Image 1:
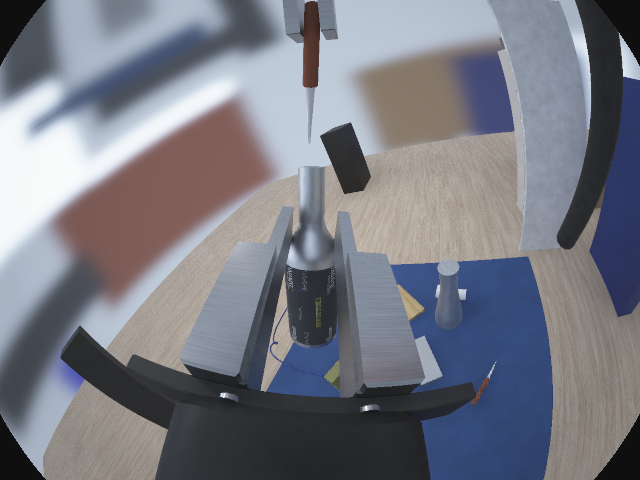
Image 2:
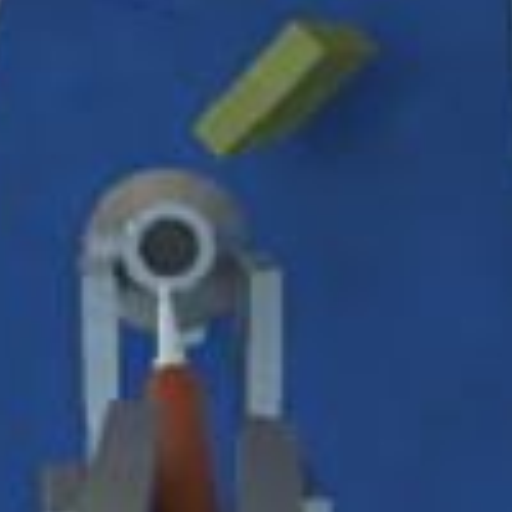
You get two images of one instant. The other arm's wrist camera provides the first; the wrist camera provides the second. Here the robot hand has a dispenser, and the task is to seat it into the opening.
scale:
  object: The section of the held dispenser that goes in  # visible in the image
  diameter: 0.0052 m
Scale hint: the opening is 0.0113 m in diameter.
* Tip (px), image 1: (309, 144)
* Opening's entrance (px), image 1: (311, 166)
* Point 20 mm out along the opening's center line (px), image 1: (311, 135)
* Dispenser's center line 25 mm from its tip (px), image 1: (309, 103)
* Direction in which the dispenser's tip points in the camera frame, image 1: [-0.03, 0.72, 0.70]
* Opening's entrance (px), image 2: (169, 247)
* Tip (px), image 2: (163, 286)
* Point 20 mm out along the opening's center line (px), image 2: (169, 245)
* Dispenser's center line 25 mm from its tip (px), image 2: (170, 354)
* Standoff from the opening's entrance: 13.9 mm
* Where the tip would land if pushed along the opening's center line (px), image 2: (163, 285)
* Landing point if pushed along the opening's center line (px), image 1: (309, 166)
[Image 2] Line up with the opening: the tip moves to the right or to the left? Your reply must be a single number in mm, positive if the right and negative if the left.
1.0
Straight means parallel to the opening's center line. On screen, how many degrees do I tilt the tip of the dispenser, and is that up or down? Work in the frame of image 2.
24°, down
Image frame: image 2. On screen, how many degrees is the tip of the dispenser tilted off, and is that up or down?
24°, up
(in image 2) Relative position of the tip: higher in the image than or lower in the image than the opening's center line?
Lower
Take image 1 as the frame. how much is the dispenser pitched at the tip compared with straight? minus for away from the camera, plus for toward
-24°
